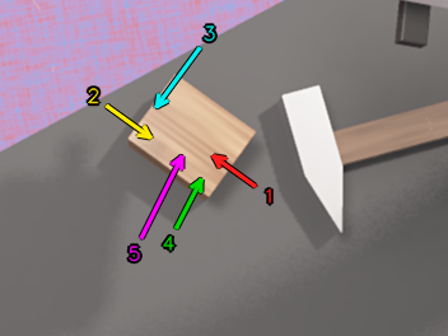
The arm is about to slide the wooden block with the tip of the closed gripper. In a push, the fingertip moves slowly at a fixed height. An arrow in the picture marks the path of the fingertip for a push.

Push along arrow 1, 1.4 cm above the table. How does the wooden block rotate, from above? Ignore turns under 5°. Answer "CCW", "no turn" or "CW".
no turn
